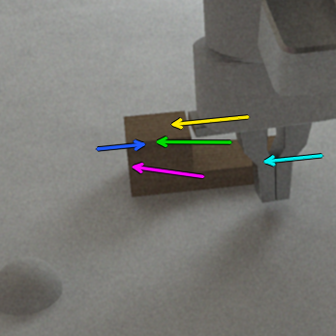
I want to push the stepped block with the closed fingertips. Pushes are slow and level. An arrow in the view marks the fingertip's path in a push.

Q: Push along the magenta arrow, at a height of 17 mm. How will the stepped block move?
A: It slides, and turns clockwise by about 15° (seen from above).

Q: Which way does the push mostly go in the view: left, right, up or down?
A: left

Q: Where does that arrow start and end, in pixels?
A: From [202, 176] to [134, 166]
